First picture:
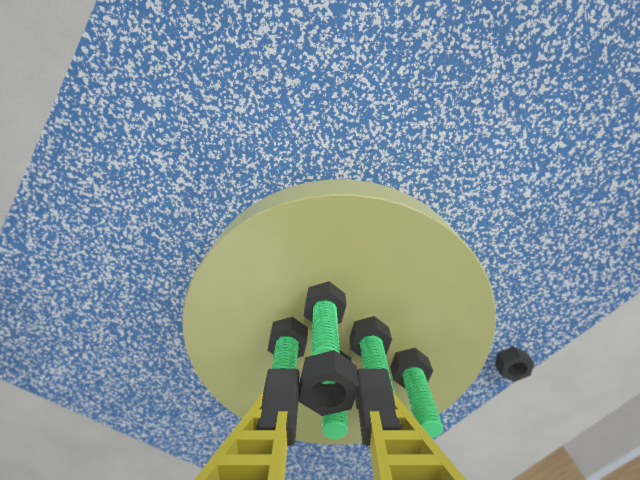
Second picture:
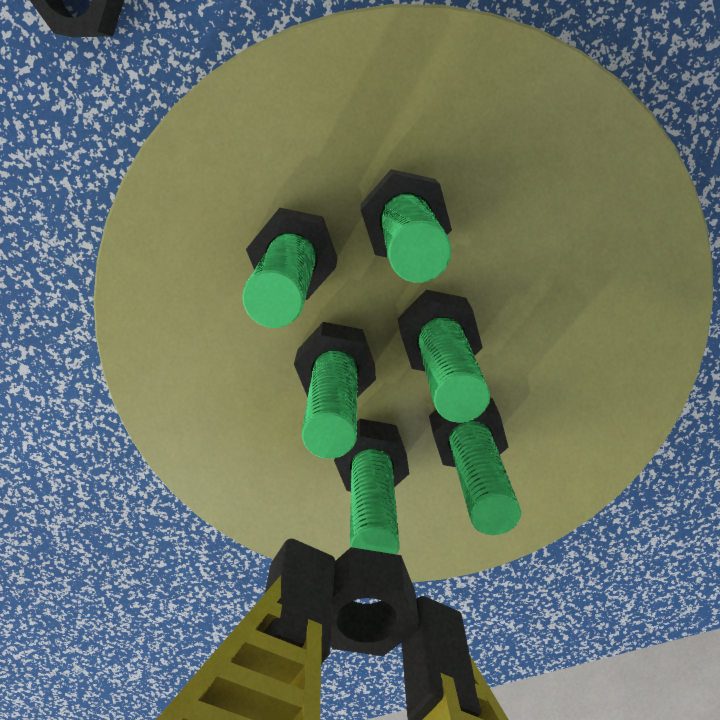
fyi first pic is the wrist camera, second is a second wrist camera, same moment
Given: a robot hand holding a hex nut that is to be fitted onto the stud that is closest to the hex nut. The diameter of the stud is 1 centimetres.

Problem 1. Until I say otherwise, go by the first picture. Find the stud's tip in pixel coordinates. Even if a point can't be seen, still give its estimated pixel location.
(325, 358)

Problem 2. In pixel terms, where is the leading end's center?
(327, 371)

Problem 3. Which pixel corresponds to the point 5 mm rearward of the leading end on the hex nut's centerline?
(328, 384)

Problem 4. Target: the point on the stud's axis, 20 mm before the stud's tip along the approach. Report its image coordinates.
(325, 411)

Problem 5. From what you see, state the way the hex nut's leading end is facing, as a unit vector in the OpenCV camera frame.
[0.00, -0.41, 0.91]

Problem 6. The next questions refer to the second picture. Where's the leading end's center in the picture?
(366, 582)

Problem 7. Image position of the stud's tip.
(374, 547)

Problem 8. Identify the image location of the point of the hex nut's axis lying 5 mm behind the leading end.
(367, 604)

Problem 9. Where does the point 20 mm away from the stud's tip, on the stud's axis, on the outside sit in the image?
(377, 634)

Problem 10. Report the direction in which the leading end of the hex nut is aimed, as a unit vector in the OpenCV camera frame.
[0.00, -0.41, 0.91]

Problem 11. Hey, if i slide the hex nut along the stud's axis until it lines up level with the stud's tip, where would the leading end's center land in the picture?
(366, 552)

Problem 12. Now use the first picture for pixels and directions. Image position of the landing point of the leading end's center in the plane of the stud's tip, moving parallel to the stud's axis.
(327, 354)

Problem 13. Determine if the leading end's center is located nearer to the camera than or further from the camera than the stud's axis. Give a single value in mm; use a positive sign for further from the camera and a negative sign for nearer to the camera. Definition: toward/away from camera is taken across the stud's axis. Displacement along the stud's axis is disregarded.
-2.0

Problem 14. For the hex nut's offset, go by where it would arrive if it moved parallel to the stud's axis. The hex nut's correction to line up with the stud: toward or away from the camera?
Away

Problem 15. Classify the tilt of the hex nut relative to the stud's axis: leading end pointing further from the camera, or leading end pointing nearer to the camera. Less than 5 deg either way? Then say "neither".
neither

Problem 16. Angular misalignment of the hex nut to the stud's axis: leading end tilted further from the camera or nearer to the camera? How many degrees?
0 deg
